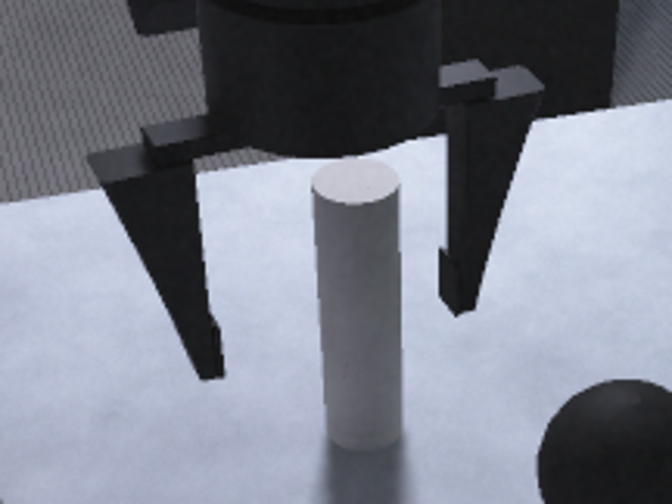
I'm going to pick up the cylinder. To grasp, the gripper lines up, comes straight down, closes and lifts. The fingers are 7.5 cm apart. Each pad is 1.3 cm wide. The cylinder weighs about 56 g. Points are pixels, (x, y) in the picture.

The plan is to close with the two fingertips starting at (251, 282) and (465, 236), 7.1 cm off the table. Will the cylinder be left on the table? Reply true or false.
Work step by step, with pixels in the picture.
Way in: clear.
The fingers overlap it by 3.0 cm from their tips.
Width at the pads: 2.7 cm
Once gripped, the pads press on it head-on.
Weight: about 56 g
Center of mass: (360, 310), 0.0 cm horizontally from the middle of where it's gripped
The pads can hold that.
Answer: false
